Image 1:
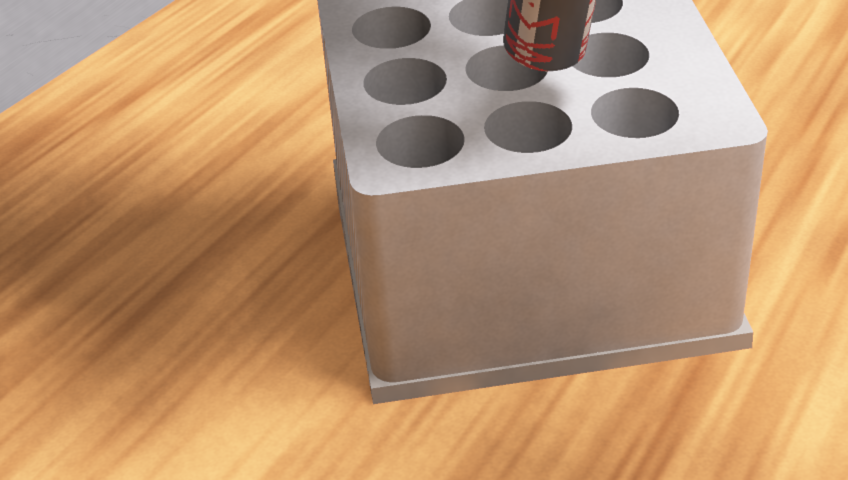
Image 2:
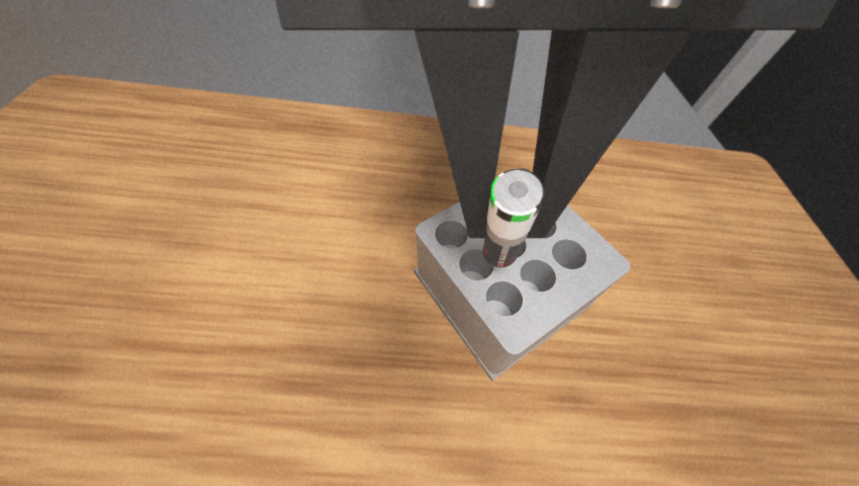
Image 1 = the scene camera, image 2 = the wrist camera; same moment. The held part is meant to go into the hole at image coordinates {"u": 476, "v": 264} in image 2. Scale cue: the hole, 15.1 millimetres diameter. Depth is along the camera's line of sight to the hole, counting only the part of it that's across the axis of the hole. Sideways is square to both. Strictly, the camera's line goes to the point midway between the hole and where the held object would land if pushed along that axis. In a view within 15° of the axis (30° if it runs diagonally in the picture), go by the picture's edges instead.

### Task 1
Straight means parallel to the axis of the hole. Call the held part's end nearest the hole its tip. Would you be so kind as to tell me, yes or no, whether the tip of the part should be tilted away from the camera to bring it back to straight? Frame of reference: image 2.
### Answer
No

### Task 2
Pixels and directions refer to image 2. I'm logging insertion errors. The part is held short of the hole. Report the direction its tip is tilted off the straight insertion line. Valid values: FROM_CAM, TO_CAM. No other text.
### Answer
FROM_CAM

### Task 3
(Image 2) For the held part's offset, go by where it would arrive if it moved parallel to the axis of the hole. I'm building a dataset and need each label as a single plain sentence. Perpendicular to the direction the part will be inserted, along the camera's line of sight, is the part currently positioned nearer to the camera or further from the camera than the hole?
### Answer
It is positioned further from the camera.

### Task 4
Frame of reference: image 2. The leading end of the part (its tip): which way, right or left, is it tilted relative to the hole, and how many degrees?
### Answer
Right, 1.8°

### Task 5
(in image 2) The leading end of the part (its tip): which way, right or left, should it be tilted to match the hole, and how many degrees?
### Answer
Left, 1.8°

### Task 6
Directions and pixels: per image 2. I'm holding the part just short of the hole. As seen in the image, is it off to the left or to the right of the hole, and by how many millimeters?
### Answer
To the right, 7.7 mm
